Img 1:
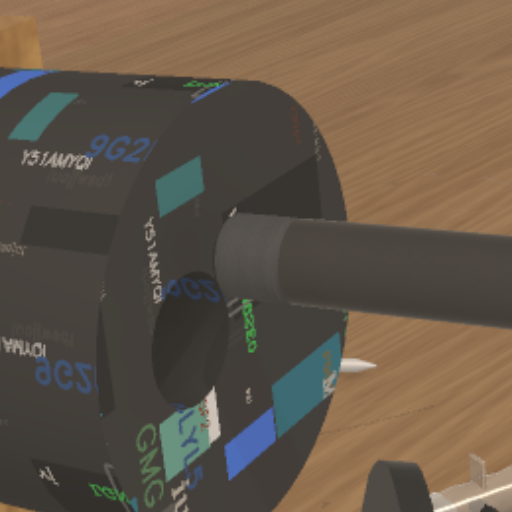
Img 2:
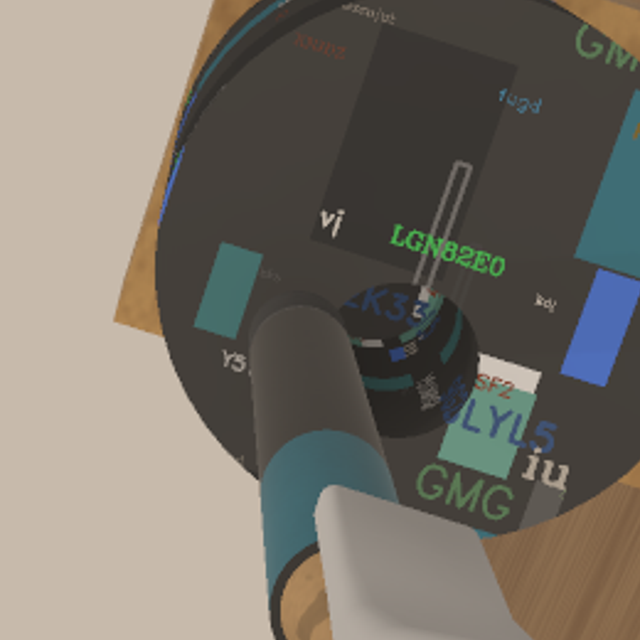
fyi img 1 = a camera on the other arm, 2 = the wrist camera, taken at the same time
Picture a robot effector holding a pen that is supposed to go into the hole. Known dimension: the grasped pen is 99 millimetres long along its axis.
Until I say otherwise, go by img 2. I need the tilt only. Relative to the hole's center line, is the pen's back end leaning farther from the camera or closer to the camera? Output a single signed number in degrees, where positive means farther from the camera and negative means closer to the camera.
-2
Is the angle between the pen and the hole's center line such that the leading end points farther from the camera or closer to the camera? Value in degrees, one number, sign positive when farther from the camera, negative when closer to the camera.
2
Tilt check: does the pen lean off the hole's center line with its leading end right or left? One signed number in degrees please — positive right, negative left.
-1
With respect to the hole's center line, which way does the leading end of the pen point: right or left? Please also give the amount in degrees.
1° left
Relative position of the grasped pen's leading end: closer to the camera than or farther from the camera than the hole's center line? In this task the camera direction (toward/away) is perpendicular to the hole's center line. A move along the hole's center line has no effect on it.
closer
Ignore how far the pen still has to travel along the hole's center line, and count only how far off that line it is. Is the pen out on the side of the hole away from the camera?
No
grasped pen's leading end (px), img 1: (229,254)
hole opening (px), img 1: (191,340)
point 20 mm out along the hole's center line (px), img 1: (322,361)
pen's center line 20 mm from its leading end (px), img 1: (371,268)
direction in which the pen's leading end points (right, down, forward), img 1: [-0.84, -0.06, 0.54]
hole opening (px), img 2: (398,360)
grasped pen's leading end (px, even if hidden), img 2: (297,337)
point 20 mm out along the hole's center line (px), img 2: (413,414)
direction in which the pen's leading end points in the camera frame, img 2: [0.03, -0.13, 0.99]
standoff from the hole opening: 7 mm
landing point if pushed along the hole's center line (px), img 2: (295,320)
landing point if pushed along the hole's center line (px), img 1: (184,249)
